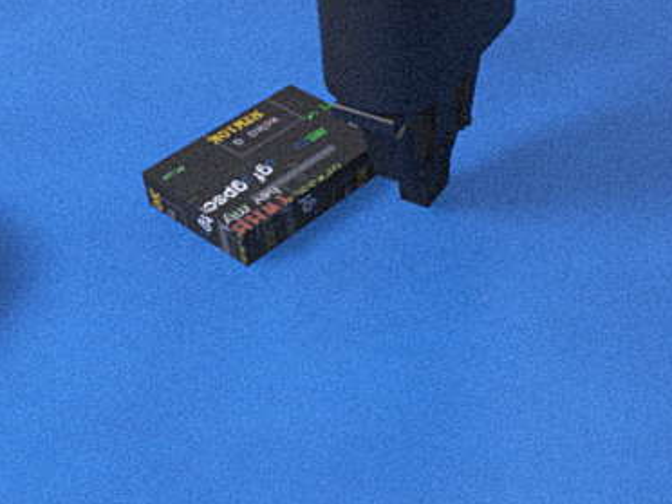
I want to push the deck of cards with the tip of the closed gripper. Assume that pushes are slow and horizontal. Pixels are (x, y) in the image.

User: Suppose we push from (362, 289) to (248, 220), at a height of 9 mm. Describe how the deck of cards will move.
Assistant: It slides, and turns clockwise by about 15° (seen from above).
